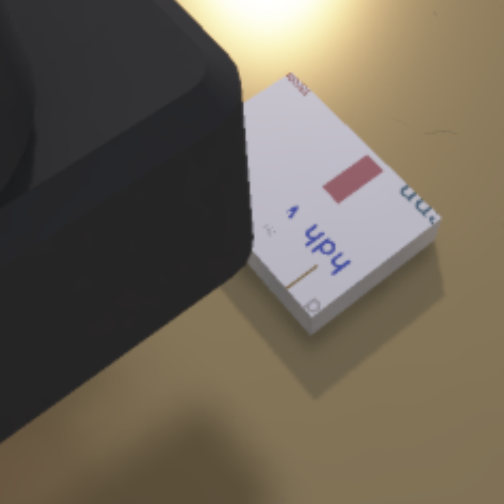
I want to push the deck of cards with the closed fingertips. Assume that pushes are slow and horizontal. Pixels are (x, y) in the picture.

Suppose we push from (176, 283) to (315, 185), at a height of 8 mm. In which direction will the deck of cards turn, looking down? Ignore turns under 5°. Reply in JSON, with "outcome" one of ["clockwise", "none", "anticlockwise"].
{"outcome": "none"}
